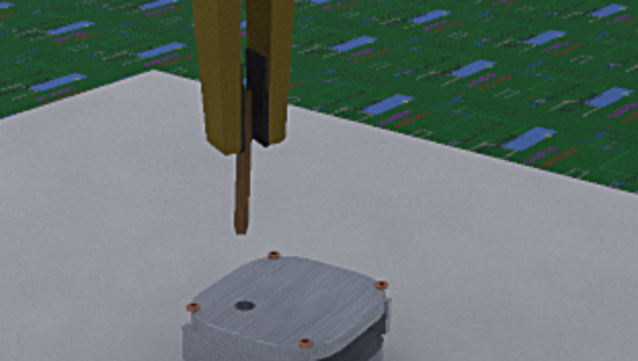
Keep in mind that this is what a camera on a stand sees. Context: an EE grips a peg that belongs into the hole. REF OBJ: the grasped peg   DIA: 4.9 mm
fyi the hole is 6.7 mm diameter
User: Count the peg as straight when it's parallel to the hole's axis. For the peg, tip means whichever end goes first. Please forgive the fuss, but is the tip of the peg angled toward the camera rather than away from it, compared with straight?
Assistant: Yes
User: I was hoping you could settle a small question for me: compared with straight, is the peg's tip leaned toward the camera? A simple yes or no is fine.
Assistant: Yes
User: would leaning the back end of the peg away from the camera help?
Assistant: no
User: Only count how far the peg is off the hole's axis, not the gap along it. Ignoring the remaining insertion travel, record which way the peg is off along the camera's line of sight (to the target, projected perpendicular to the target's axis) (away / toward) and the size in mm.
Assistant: Away, 30.0 mm
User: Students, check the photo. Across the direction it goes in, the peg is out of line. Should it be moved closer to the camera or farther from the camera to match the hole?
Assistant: Closer
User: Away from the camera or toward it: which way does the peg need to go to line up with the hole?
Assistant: toward
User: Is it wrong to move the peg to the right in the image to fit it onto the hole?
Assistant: No
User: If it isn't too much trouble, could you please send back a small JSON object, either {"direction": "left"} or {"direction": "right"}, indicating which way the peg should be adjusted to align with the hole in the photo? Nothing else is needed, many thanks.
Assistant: {"direction": "right"}
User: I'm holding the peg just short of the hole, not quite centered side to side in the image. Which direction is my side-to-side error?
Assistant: Leftward.
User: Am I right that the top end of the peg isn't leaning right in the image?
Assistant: No
